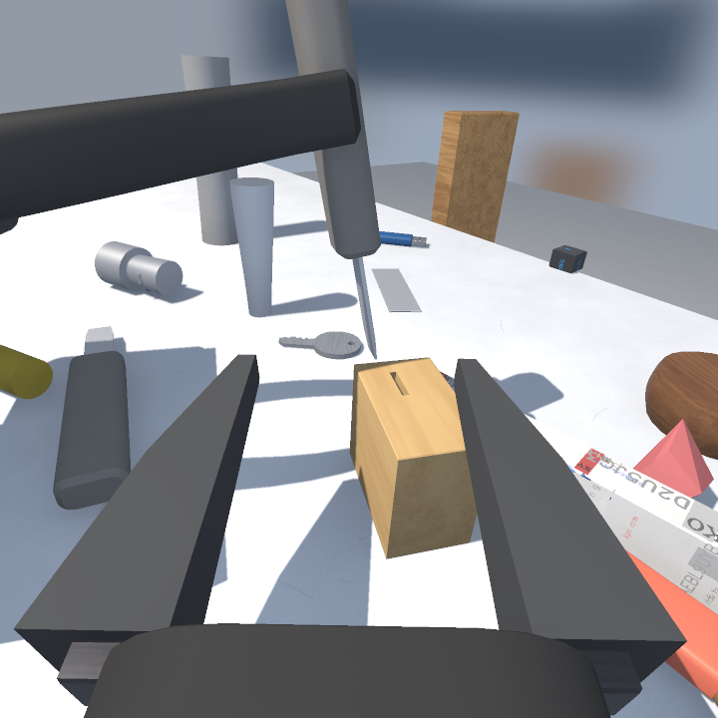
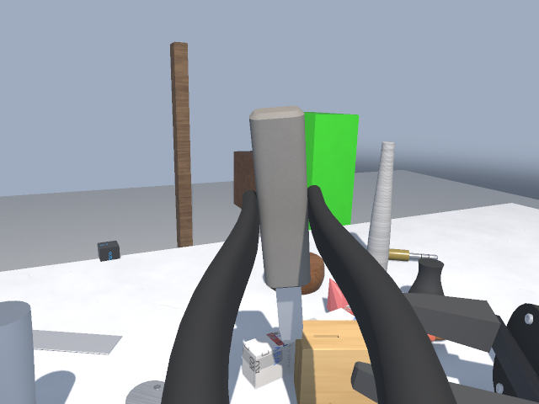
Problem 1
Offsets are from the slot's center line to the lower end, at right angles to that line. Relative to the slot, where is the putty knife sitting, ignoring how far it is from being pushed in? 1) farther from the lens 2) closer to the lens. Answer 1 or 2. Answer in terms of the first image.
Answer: 1
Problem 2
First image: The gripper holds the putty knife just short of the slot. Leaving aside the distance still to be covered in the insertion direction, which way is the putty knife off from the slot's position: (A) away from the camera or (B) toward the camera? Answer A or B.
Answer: A
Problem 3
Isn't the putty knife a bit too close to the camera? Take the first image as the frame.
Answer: No
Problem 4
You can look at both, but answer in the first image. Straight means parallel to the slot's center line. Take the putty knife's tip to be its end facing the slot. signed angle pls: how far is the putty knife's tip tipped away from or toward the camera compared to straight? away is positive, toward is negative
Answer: -2°
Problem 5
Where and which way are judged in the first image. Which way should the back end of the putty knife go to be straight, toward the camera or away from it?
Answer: Toward the camera, by 2°.
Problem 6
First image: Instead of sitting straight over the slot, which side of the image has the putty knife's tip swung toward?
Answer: Right
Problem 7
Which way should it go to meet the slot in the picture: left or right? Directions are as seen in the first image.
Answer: Right
